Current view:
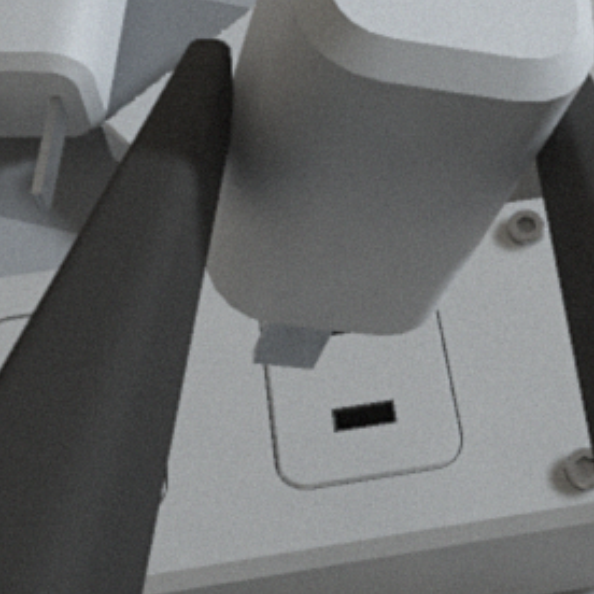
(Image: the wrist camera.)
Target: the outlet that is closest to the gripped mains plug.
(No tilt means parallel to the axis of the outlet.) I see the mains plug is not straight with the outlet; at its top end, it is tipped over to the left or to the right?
It is tipped to the right.

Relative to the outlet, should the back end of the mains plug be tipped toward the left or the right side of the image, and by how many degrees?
Toward the left side, 16 degrees

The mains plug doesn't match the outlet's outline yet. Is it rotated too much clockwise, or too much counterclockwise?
It's rotated too much clockwise.

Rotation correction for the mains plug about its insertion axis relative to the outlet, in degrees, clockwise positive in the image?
-9

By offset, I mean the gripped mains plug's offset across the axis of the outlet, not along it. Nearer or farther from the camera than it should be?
nearer

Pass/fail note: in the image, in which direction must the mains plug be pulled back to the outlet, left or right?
Right
